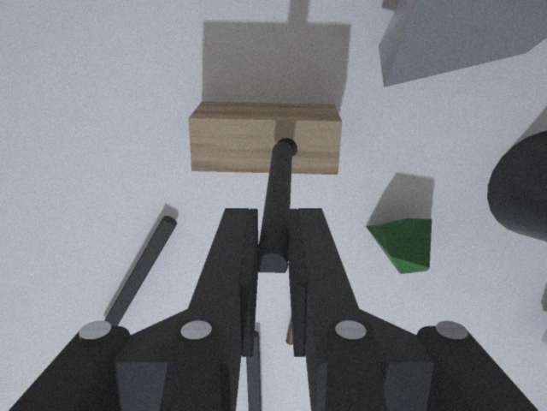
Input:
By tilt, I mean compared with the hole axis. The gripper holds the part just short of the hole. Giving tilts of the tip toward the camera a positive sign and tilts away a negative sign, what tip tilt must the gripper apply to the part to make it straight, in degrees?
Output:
-3°

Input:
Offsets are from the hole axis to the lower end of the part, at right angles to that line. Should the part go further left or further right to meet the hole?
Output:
right
